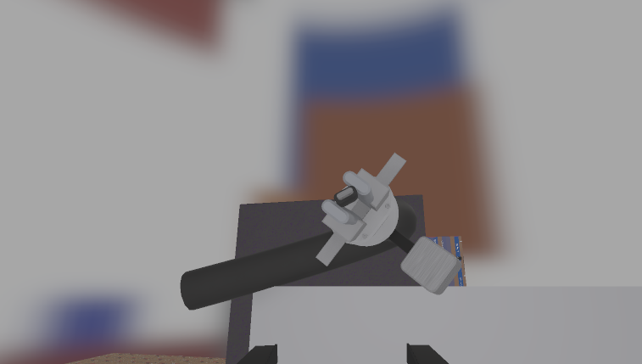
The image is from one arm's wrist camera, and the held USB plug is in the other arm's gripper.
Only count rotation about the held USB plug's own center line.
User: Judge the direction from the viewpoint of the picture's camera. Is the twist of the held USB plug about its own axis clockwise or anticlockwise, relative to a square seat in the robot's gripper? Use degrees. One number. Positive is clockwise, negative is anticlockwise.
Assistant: 25

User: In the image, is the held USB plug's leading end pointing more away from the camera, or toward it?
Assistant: toward
